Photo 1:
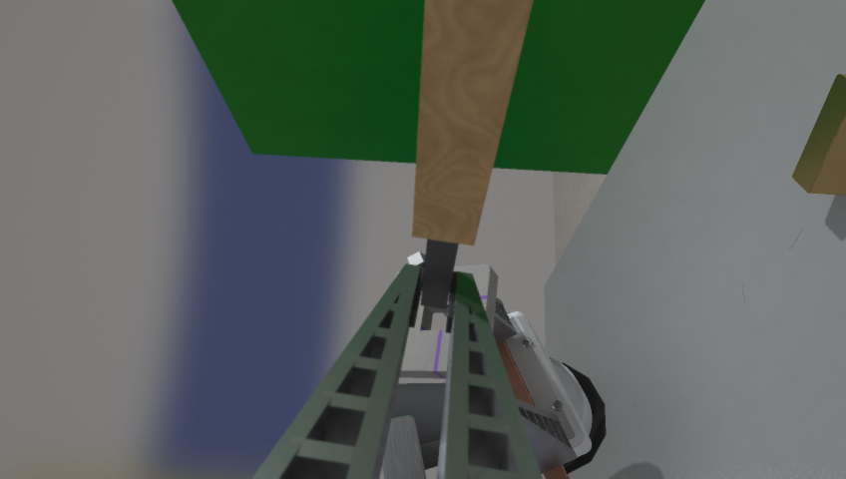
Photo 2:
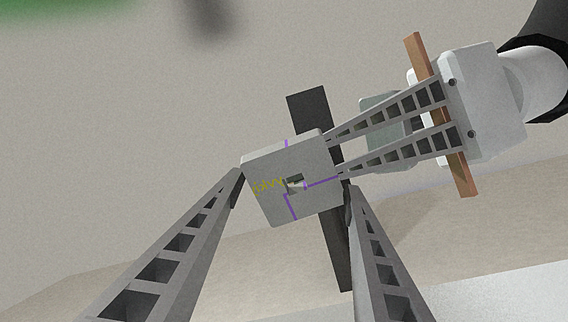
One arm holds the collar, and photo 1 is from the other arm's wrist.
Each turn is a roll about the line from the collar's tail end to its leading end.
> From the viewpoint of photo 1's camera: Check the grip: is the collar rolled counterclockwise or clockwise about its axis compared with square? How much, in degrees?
Clockwise, 28°
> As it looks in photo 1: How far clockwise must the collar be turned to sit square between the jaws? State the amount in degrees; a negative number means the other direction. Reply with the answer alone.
-28
